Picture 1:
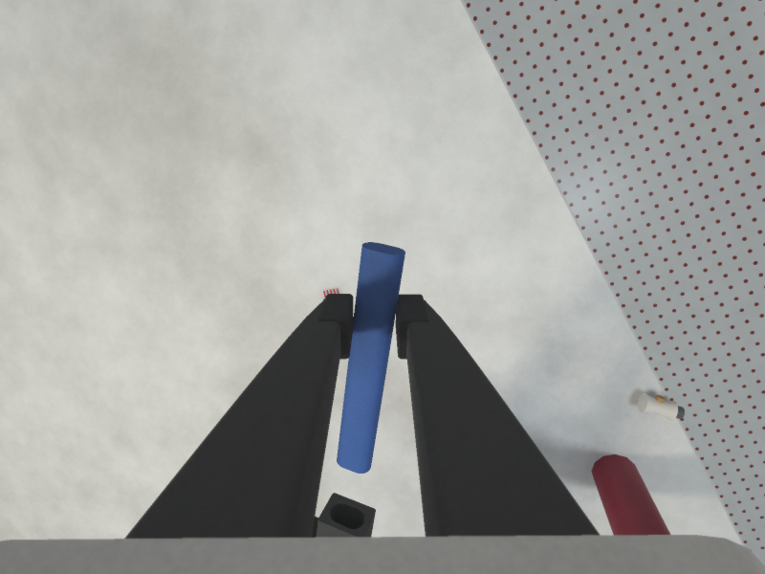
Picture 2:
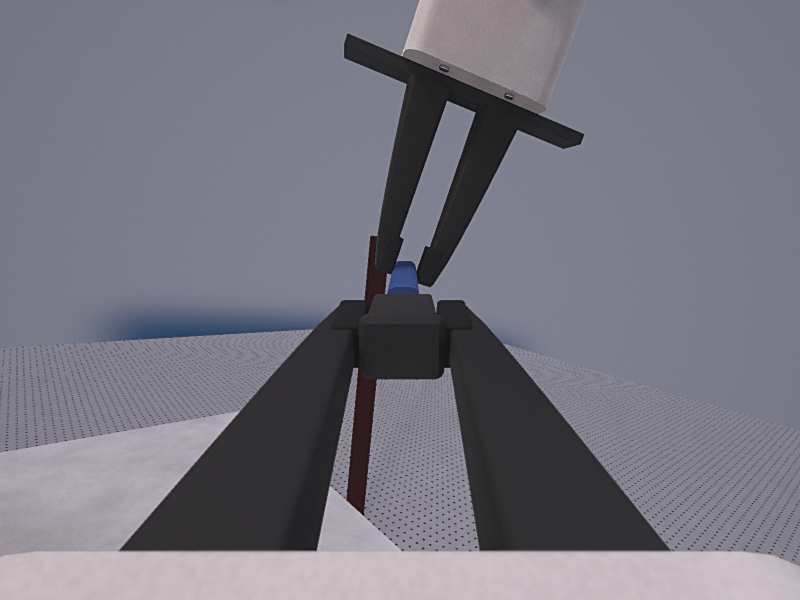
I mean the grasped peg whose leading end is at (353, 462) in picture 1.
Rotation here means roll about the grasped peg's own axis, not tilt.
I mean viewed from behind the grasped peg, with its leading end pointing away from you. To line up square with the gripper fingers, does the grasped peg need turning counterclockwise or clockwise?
Counterclockwise

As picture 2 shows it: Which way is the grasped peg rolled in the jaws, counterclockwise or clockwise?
Counterclockwise

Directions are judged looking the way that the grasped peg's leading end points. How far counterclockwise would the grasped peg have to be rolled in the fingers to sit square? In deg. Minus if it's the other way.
19
